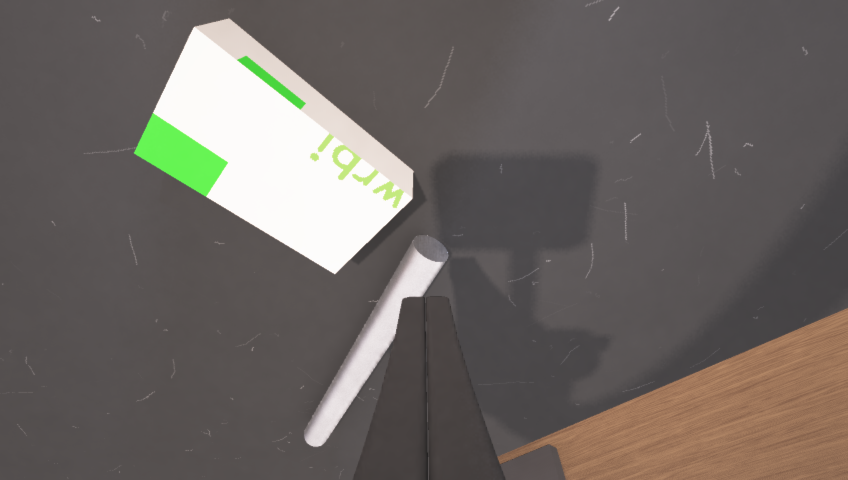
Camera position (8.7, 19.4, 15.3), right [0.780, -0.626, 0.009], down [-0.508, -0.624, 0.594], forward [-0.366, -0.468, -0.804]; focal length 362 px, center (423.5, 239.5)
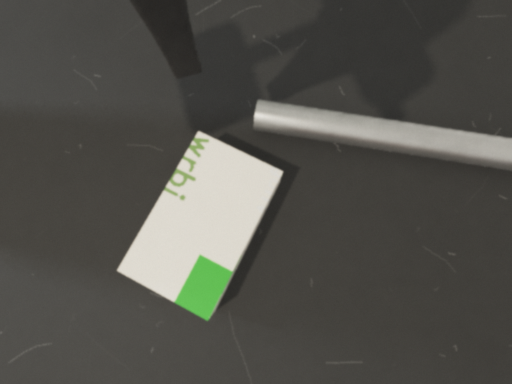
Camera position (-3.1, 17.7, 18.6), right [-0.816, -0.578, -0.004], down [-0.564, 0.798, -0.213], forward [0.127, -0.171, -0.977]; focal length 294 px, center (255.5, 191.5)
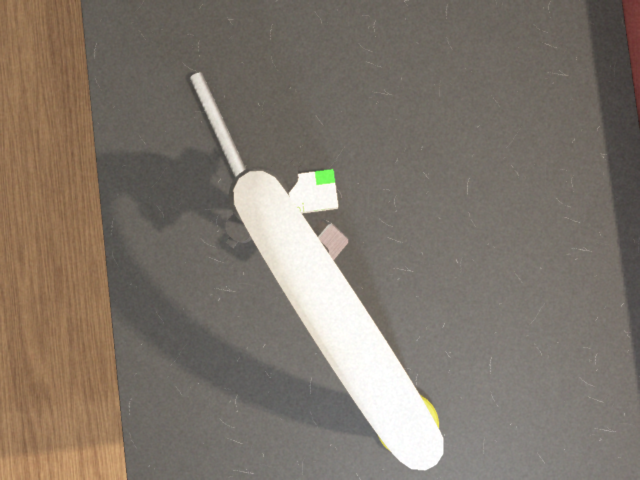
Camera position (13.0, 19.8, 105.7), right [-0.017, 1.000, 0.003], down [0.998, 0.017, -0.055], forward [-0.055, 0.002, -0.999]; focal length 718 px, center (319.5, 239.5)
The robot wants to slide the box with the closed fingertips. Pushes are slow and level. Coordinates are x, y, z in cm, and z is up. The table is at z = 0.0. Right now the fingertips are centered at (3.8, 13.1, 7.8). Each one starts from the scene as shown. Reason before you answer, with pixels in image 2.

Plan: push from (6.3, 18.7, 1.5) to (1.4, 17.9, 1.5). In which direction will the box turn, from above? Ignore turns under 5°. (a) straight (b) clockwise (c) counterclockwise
Center of mass: (206, 221)
Path: (120, 176) to (193, 214)
The line of the push goes through the center of mass.
That leaves almost no lever to turn it.
Answer: a

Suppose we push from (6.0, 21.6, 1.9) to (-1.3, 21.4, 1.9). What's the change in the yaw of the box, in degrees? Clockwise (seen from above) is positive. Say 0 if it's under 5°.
Center of mass: (206, 221)
Path: (87, 218) to (190, 293)
Looking along the push, its line passes 3.6 cm right of the center of mass.
Pushing on the right turns it counterclockwise.
Answer: -40
